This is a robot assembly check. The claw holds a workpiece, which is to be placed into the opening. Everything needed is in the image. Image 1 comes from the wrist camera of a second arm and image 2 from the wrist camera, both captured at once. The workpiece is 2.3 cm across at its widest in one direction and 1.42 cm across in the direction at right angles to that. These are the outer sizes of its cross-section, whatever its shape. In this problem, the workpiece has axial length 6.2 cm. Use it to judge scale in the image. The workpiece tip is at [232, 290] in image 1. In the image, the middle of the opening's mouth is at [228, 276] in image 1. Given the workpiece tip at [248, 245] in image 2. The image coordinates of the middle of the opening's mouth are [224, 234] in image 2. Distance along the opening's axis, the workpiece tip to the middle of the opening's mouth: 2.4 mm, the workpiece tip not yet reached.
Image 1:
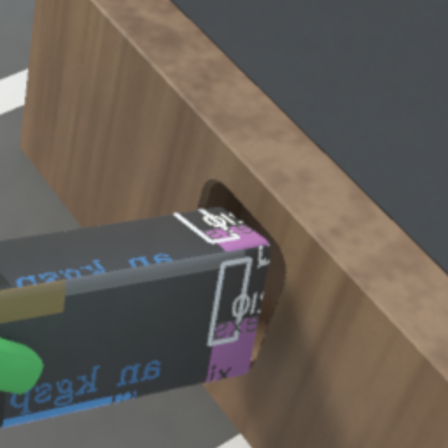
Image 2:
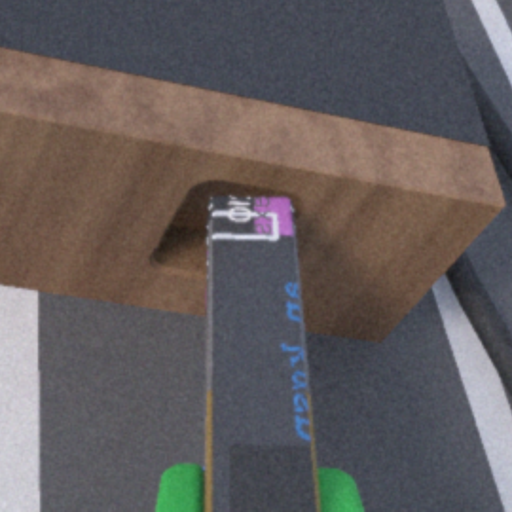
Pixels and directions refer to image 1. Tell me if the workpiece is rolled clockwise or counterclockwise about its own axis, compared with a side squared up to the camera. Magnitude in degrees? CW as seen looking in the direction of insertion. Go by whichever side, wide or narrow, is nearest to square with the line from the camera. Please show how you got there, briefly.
Across its leading end, its midline runs from [221, 353] to [243, 223]
Square to the camera, that would run from [247, 364] to [216, 216]
So it's rolled about 35° clockwise
Final answer: Clockwise, 35 degrees
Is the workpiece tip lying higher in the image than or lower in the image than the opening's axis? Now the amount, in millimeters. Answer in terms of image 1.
Lower, 2.2 mm
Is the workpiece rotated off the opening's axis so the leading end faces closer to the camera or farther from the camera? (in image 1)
Farther
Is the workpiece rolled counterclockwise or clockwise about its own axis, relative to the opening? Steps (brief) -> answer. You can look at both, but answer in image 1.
Across its leading end, its midline runs from [221, 353] to [243, 223]
Matched to the opening, that would run from [208, 338] to [257, 237]
So it's rolled about 18° counterclockwise
Final answer: Counterclockwise
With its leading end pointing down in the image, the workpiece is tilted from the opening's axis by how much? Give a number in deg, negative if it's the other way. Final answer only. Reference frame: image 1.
10
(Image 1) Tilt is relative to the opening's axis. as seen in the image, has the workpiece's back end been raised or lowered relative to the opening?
it's been raised.
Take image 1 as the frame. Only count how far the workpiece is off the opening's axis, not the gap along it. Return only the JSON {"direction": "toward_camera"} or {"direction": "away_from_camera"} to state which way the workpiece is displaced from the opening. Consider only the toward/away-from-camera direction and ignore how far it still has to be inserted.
{"direction": "toward_camera"}
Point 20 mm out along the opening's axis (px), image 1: [122, 319]
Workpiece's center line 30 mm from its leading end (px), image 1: [59, 322]
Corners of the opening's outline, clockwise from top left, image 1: [210, 173], [288, 259], [246, 374], [178, 290]
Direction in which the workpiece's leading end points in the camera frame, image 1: [0.91, -0.12, 0.39]
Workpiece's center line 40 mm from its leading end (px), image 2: [257, 485]
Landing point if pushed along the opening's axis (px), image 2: [247, 232]
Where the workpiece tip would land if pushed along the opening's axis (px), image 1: [244, 285]
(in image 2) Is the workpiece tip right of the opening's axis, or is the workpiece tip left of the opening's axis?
Right
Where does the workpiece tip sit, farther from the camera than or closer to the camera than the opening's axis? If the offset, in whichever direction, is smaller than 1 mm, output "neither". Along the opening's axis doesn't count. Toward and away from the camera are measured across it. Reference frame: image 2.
neither
